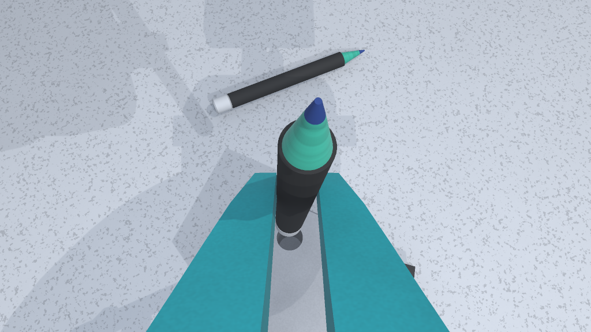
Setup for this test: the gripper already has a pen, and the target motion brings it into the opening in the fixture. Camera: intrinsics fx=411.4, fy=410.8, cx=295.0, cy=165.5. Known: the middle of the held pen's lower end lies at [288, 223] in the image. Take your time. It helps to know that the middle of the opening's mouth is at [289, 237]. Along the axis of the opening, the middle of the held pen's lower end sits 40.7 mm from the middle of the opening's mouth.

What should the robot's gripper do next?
Swing the pen's tail end 3° left and 6° up in the image, pivoting on its leading end. Move the pen 3.3 mm up in the image. Then slide it straight in.
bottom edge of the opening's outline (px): [289, 250]
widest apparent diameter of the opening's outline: 26 px
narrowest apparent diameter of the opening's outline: 26 px
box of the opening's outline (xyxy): [276, 224, 302, 250]
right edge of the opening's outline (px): [302, 237]
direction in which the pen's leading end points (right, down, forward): [-0.05, 0.28, 0.96]
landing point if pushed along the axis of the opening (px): [289, 244]
